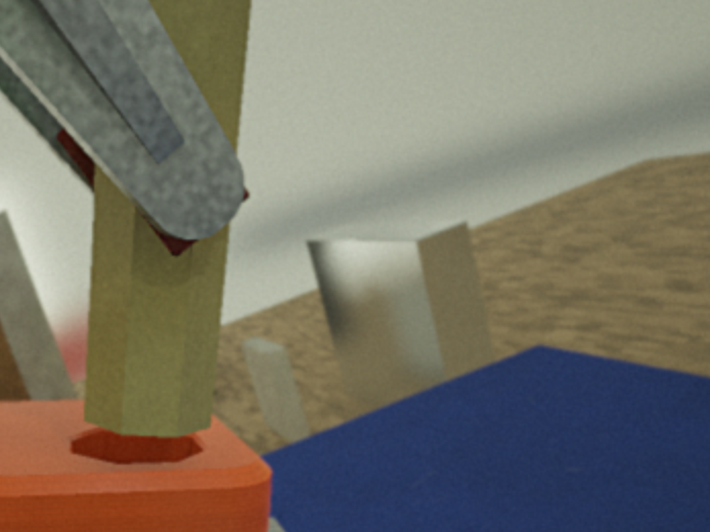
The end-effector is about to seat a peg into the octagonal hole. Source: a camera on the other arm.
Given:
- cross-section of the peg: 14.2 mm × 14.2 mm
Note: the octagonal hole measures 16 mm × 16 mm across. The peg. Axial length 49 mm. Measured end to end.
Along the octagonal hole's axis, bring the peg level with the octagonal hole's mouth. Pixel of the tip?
(145, 457)
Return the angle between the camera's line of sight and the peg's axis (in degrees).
74
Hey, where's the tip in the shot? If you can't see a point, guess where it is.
(145, 417)
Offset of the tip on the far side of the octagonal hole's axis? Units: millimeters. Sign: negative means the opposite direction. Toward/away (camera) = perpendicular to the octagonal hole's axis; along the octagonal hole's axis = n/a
-6.1
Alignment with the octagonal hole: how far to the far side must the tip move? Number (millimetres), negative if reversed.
6.1
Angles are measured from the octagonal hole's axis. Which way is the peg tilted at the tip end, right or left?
Left
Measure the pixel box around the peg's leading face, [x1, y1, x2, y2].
[83, 400, 209, 436]
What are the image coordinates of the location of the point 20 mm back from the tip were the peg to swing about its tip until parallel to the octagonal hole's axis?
(148, 238)
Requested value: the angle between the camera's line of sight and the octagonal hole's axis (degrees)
74
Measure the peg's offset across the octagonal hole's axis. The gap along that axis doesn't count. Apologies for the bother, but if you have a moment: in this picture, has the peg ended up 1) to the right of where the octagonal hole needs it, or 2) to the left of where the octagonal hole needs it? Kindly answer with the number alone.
1
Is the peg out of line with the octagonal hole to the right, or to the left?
right
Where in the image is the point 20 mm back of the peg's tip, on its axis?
(158, 238)
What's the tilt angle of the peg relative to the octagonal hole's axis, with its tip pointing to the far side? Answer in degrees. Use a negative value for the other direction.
2
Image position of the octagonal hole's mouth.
(135, 442)
